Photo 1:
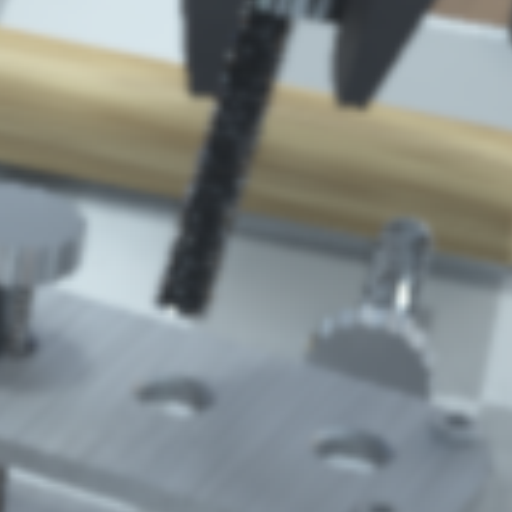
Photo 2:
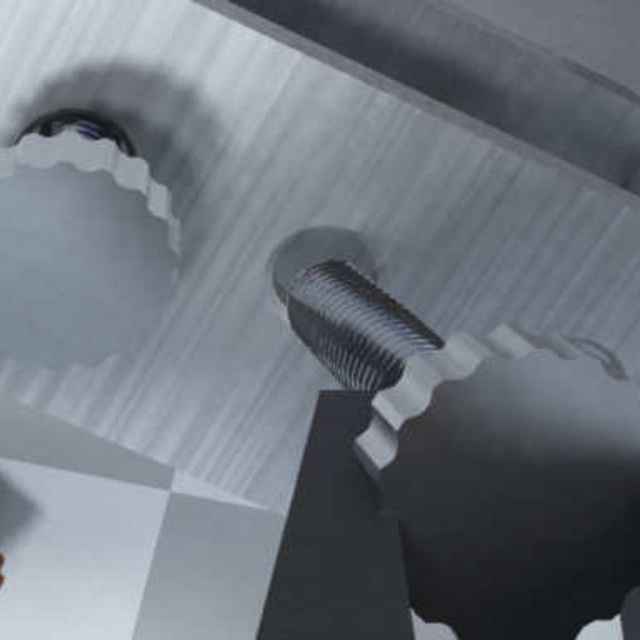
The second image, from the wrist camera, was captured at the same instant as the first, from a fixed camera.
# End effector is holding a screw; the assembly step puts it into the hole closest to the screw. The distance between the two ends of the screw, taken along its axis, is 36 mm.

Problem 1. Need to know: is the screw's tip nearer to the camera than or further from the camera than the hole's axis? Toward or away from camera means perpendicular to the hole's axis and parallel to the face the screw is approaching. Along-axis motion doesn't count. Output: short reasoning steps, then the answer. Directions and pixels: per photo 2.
Photo 2: tip at [329, 303], hole at [325, 280]
Photo 1: tip at [179, 312], hole at [173, 393]
Let g be the gap along the axis, d the offset away from photo 2's camera, and s the offset to the right in photo 2
s ≈ 0.1 mm
In photo 2 it looks 1.5 mm out along the axis: 0.5 g + 0.87 d = 1.5
In photo 1 it looks 7.9 mm out along the axis: 0.89 g - 0.44 d + 0.12 s = 7.9
Solving: g = 7.6 mm, d = -2.6 mm
Answer: Nearer
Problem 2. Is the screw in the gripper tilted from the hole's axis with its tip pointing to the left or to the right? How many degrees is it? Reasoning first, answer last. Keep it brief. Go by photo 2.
Tip at [329, 303]
30 mm back along its center line: [485, 458]
If it were straight, that would be at [362, 612]
The difference has a component of 136.6 px to the right
At about 20.69 px/mm, that's 136.6 / 20.69 = 6.6 mm
Its back end leans asin(6.6 / 30) = 13° that way, so its tip points to the left
Answer: 13° left
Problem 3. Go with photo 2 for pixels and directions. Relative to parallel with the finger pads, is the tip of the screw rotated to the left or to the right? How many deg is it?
11° left
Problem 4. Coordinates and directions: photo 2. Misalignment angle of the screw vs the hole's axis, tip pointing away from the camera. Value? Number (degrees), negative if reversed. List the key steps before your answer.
Tip at [329, 303]
30 mm back along its center line: [485, 458]
If it were straight, that would be at [362, 612]
The difference has a component of 122.3 px nearer to the camera
At about 16.6 px/mm, that's 122.3 / 16.6 = 7.4 mm
Its back end leans asin(7.4 / 30) = 14° that way, so its tip points further from the camera
Answer: 14
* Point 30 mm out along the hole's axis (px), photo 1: [213, 118]
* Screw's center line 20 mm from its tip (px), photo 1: [237, 118]
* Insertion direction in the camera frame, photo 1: [-0.11, 0.91, 0.40]
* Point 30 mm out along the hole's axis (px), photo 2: [354, 559]
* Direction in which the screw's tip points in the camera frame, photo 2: [-0.13, -0.16, 0.98]
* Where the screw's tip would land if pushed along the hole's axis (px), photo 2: [323, 246]
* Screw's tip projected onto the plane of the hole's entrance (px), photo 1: [169, 380]
